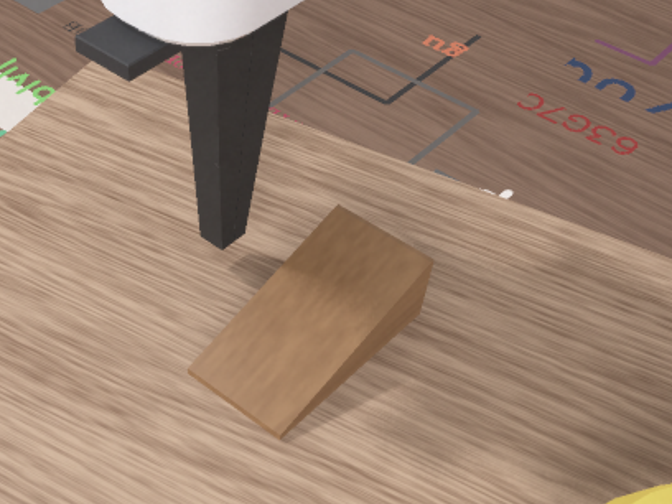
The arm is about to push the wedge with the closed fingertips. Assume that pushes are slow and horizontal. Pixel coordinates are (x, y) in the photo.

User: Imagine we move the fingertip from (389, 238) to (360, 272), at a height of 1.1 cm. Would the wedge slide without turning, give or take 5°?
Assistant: Yes.
